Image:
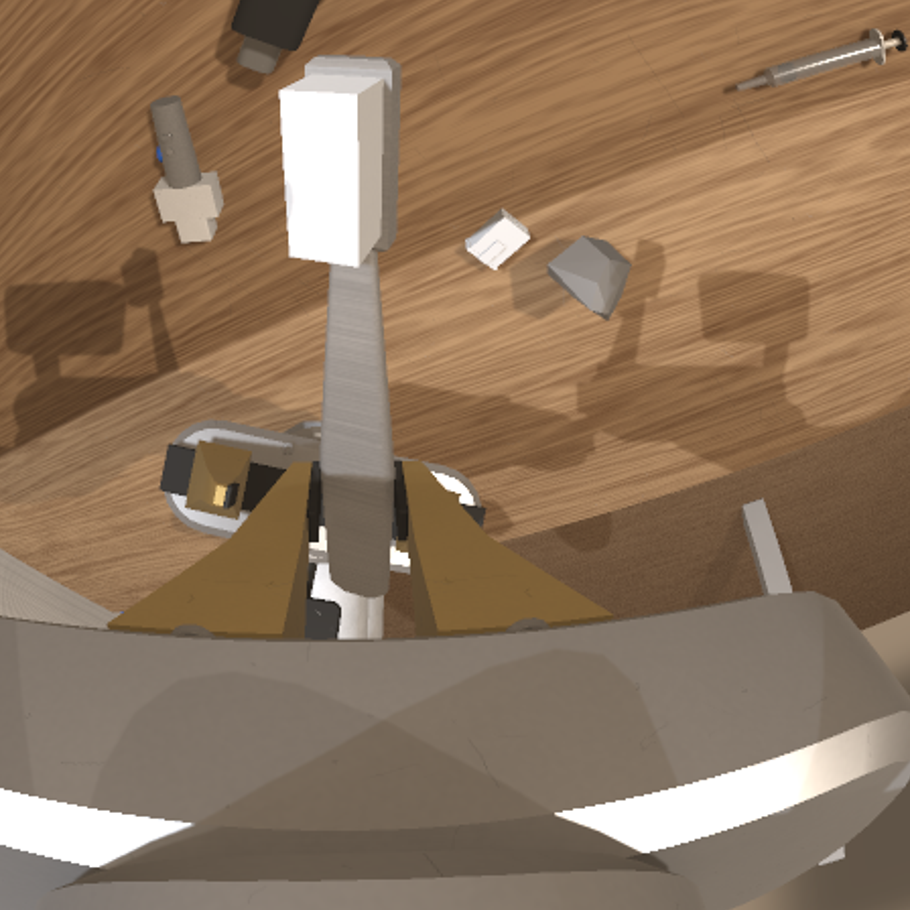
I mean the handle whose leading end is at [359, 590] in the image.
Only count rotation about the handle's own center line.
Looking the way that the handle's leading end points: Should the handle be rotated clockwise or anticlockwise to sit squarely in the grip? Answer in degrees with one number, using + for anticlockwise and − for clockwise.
20
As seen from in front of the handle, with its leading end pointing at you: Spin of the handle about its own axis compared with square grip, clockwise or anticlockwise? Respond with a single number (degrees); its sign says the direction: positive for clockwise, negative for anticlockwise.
-20
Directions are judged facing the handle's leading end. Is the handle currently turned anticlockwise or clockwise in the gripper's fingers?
anticlockwise
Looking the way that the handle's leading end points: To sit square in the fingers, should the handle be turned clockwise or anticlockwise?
anticlockwise
